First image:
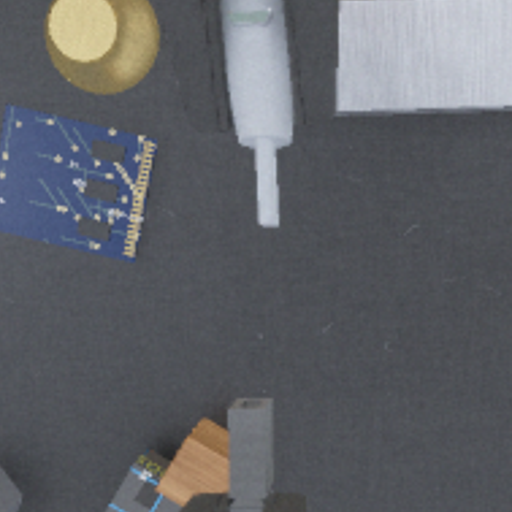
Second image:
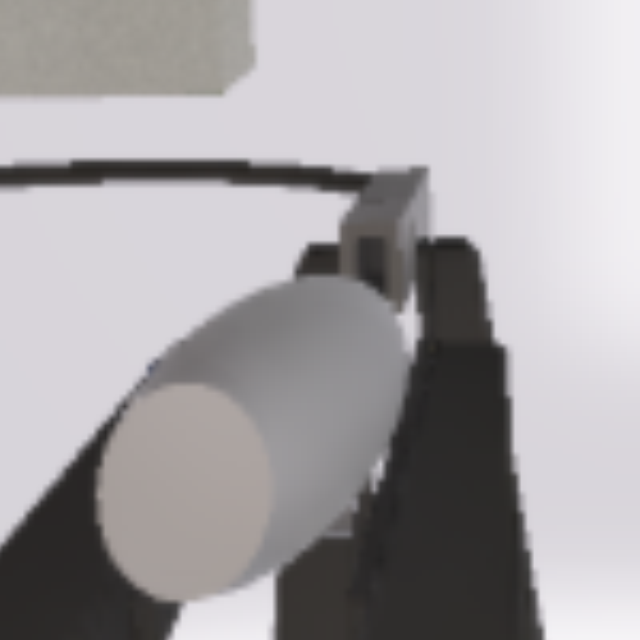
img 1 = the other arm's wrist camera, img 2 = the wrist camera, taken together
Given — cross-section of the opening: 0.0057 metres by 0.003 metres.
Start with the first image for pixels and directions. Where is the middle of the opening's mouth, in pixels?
(250, 403)
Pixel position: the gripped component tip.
(269, 224)
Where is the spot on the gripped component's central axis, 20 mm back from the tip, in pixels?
(263, 98)
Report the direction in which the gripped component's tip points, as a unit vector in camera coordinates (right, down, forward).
[0.05, 1.00, -0.01]
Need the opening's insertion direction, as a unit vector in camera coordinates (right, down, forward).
[0.00, 1.00, 0.08]
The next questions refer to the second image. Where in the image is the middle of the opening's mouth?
(371, 267)
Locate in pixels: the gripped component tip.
(377, 333)
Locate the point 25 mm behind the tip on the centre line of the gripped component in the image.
(318, 381)
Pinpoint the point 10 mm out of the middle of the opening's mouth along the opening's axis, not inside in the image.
(359, 288)
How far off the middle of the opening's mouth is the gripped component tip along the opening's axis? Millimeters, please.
28.6 mm
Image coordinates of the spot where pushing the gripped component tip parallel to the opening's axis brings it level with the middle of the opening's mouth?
(407, 266)
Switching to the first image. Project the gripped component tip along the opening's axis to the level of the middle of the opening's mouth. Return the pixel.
(271, 403)
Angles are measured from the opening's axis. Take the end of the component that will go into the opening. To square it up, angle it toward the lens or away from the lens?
Away from the lens
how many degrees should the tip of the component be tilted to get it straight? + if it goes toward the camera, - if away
-5.8°
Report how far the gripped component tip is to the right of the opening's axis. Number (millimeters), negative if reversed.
+3.3
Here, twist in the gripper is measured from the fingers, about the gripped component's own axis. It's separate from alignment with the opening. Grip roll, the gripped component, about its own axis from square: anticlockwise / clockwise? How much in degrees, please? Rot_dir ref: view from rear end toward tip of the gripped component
Hard to tell from this view: probably between 10.0° clockwise and 18.0° anticlockwise. I'd look again from closer, or from another side.
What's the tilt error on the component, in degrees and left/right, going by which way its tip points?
1.9° right
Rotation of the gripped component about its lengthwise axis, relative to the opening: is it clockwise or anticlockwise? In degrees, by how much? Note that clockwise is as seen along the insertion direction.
Can't tell exactly from this view: probably between 19.0° clockwise and 9.0° anticlockwise. A closer look or another angle would help.
